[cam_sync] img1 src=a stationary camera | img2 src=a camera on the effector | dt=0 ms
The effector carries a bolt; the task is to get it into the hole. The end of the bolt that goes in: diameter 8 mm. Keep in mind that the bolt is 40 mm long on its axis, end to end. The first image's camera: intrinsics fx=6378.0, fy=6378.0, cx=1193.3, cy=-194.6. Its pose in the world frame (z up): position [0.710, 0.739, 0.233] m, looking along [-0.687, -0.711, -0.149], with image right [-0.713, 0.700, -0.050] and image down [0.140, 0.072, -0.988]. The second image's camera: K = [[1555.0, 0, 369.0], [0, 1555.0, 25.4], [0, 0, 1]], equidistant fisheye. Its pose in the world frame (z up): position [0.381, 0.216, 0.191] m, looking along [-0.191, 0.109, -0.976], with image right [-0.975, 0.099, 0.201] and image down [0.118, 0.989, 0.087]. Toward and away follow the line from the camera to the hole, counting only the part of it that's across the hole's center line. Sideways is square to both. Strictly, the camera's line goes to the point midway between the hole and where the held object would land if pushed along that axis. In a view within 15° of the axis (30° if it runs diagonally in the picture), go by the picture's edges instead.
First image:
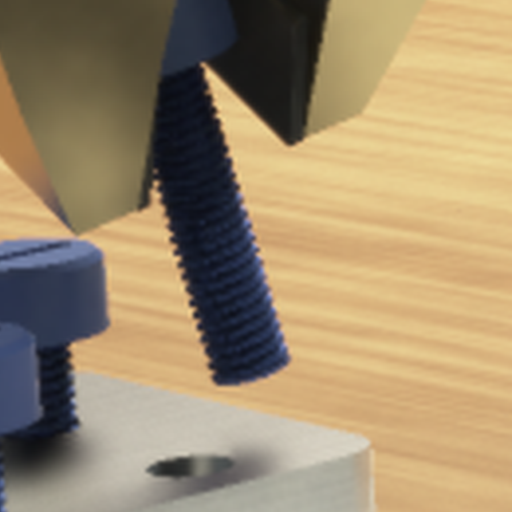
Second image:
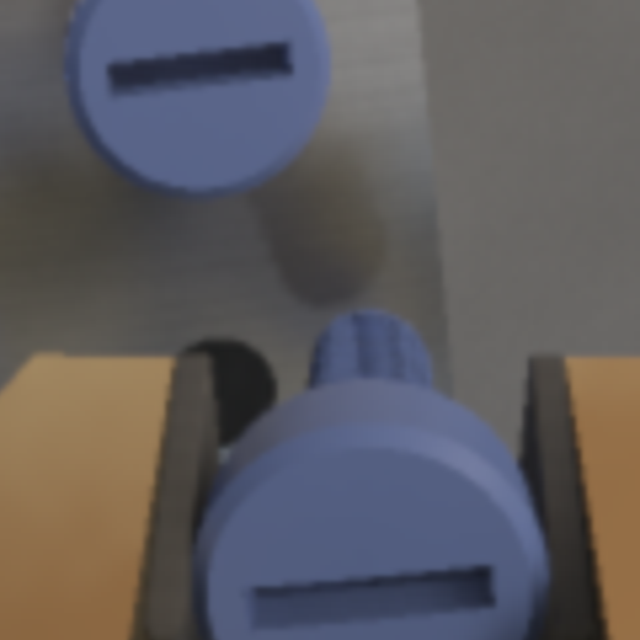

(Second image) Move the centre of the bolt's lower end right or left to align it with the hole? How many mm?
Left, 10.0 mm
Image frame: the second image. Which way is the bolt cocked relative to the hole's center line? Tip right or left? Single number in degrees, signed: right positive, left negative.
9
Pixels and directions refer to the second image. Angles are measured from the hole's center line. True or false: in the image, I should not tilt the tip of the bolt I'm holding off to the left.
False
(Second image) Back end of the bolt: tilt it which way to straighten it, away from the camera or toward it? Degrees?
Away from the camera, 8°
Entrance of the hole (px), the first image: [190, 466]
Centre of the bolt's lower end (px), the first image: [252, 371]
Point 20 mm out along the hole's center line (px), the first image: [174, 258]
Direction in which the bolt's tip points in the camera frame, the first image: [0.24, 0.94, 0.23]
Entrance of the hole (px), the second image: [219, 393]
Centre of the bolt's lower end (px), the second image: [369, 365]
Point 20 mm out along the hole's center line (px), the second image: [257, 500]
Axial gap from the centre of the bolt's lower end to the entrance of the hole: 6.8 mm
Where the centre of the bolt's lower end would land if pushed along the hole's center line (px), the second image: [350, 337]
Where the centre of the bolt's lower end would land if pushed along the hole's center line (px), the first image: [257, 440]
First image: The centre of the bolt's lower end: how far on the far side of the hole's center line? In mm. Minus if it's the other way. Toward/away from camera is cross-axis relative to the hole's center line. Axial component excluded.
7.7
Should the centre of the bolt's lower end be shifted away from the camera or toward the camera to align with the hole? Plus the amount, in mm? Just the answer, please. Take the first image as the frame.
Toward, 7.7 mm
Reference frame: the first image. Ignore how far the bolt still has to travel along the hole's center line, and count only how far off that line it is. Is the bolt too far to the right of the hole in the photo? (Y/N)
Y
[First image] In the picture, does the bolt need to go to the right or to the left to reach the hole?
It needs to go to the left.
